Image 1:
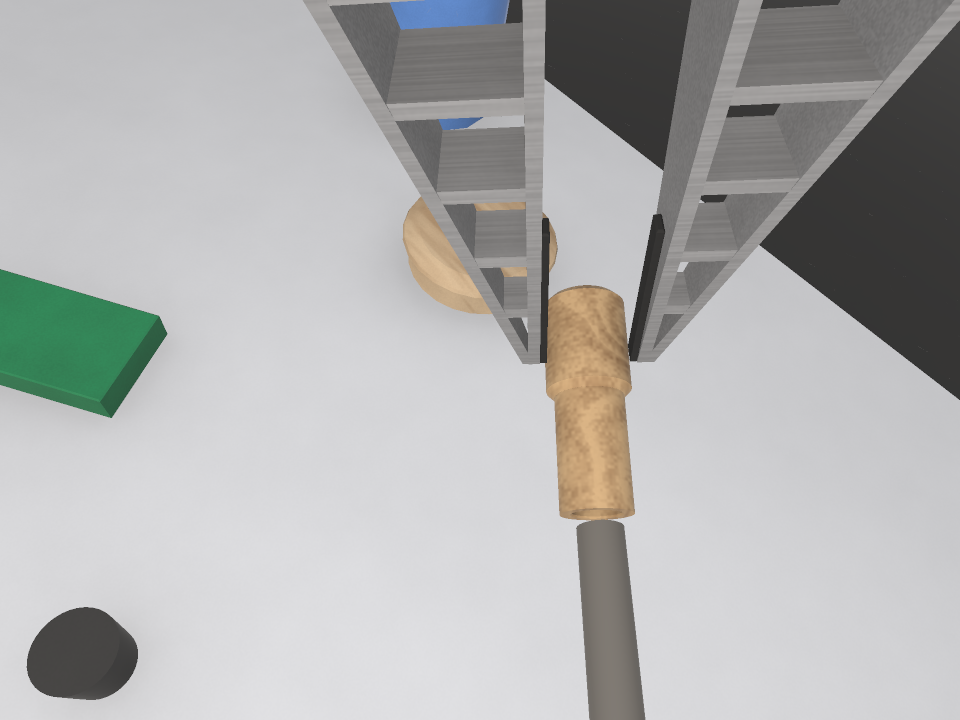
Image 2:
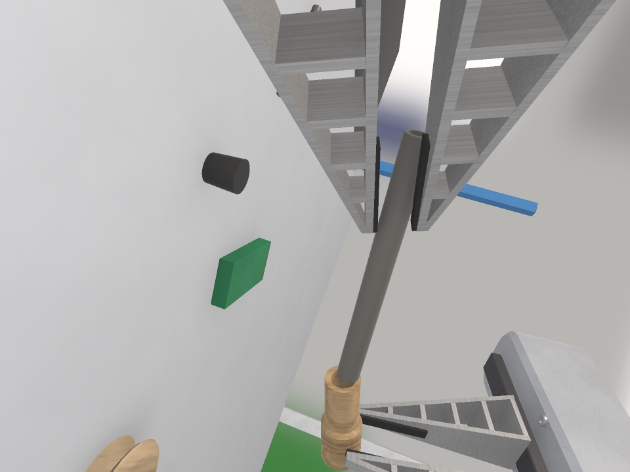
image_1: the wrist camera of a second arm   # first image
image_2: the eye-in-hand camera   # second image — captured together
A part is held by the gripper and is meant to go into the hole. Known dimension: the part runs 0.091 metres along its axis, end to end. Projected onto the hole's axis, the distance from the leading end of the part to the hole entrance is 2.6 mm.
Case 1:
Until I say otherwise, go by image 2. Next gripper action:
Tilt the part's rear end 10° to the left, pivoting on its tip. Move the part 2 mm to the left. Then push it straight in.

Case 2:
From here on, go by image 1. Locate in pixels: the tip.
[600, 527]

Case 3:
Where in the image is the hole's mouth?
[596, 514]

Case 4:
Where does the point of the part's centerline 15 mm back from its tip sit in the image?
[608, 616]

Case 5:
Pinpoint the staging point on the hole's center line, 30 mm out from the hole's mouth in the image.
[609, 699]

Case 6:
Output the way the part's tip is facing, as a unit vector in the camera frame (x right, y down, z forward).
[0.01, -0.84, 0.55]

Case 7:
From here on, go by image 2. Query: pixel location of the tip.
[348, 373]

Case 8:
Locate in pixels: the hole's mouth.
[342, 378]

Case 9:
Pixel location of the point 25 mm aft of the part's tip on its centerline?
[363, 322]

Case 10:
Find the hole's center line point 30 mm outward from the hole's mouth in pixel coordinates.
[344, 314]

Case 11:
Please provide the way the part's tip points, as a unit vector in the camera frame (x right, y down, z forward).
[-0.17, 0.86, 0.48]

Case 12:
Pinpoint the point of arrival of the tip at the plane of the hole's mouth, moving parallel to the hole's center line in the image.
[347, 379]

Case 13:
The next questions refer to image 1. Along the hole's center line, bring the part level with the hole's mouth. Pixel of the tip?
[599, 512]

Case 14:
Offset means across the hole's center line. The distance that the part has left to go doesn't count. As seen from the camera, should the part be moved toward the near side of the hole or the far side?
far

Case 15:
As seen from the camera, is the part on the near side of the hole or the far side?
near
